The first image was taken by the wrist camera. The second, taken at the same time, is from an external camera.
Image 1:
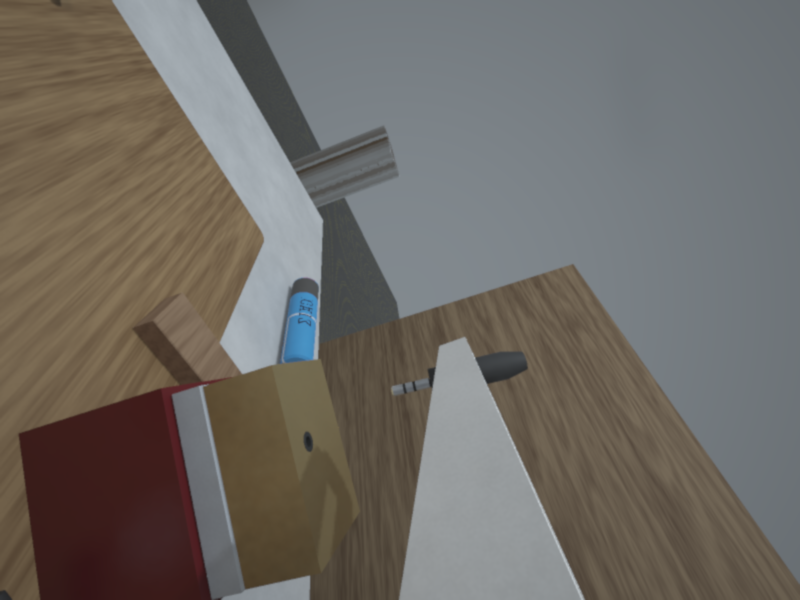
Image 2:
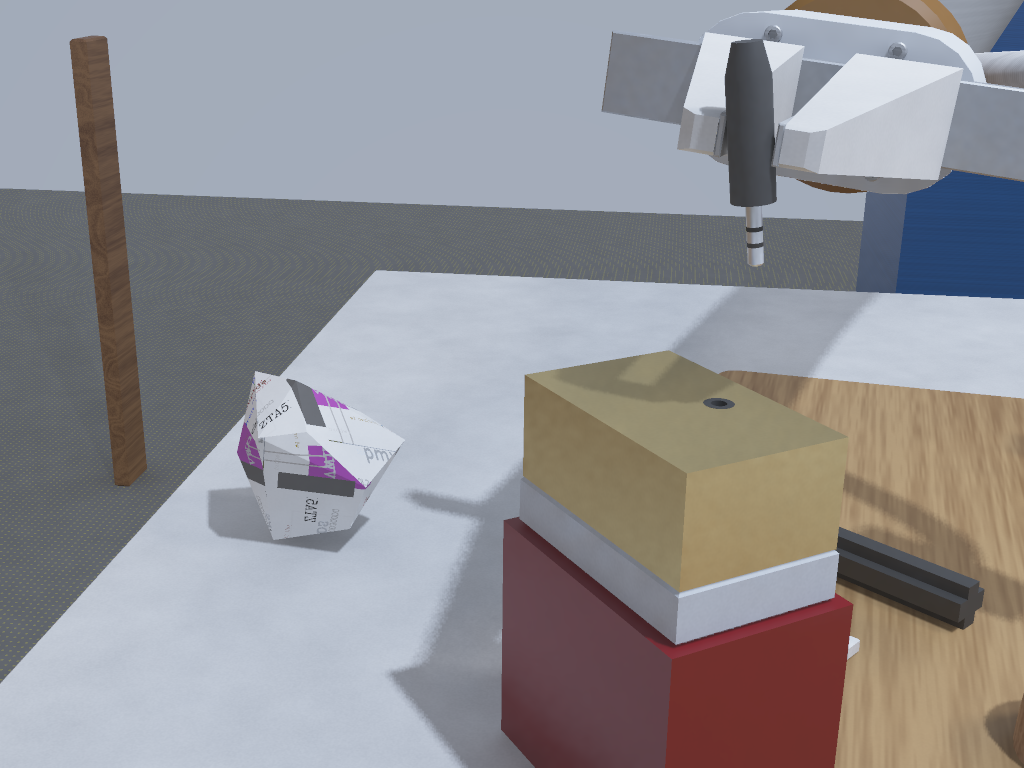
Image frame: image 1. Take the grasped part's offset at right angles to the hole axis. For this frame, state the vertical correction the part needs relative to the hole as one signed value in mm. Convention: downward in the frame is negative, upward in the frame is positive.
-8.9 mm

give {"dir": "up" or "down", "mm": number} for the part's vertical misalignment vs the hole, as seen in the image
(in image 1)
{"dir": "up", "mm": 8.9}

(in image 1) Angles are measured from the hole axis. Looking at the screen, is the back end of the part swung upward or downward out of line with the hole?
downward

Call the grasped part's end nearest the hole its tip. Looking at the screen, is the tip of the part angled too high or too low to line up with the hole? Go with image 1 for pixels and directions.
Too high

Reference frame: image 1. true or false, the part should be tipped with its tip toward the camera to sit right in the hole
false
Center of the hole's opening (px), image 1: (308, 441)
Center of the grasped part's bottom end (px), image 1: (392, 391)
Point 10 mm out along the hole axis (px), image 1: (333, 434)
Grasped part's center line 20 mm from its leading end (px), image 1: (447, 378)
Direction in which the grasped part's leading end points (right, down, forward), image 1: [-0.97, 0.24, 0.05]
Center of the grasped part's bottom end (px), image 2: (755, 265)
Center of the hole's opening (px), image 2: (718, 403)
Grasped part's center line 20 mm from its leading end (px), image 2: (752, 173)
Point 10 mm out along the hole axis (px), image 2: (721, 362)
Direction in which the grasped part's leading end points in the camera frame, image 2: [0.11, 0.94, 0.34]
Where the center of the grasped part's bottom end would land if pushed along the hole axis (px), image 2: (743, 415)
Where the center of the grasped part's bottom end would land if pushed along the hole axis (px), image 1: (302, 417)
